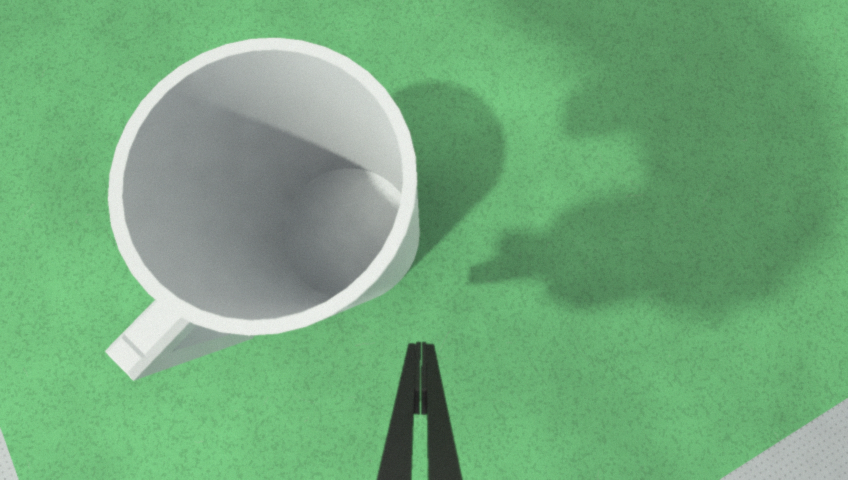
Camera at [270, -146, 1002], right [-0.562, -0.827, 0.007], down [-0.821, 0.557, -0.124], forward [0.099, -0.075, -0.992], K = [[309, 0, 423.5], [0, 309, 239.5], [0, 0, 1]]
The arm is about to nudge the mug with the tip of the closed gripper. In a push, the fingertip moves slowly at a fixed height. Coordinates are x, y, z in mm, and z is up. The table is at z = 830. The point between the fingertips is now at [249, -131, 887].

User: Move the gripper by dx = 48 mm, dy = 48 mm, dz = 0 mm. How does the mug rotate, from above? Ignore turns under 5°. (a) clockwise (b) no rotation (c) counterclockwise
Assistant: b

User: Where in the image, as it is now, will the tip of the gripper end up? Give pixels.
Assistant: [236, 316]

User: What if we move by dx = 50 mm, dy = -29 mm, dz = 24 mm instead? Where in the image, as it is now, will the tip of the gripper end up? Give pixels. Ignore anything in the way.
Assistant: [407, 172]

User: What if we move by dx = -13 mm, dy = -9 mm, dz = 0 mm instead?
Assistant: [462, 368]

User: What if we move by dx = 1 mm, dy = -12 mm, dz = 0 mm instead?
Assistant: [448, 330]

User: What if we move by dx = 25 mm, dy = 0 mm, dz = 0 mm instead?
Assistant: [382, 294]

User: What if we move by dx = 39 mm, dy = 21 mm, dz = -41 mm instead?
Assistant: [343, 290]

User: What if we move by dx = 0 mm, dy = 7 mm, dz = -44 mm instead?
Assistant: [410, 339]

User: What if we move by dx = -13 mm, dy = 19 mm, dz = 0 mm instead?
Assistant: [397, 414]

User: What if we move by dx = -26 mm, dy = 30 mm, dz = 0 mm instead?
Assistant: [391, 469]
